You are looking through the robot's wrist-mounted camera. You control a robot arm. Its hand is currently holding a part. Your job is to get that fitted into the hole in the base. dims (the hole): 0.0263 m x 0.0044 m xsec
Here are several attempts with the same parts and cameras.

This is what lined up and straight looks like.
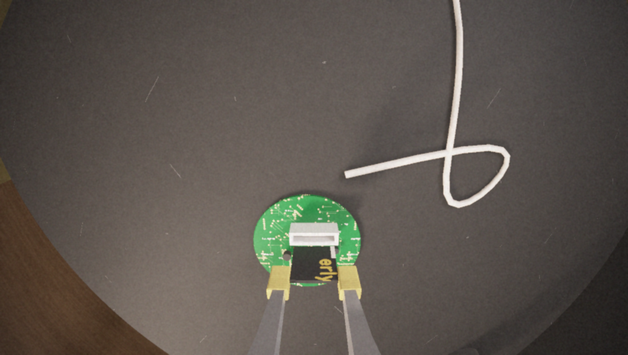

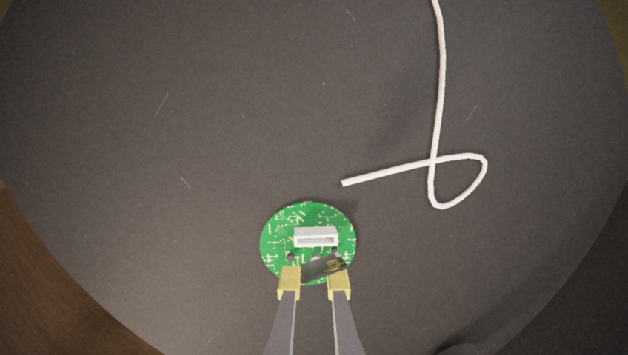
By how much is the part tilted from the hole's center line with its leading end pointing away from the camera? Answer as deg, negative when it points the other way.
20
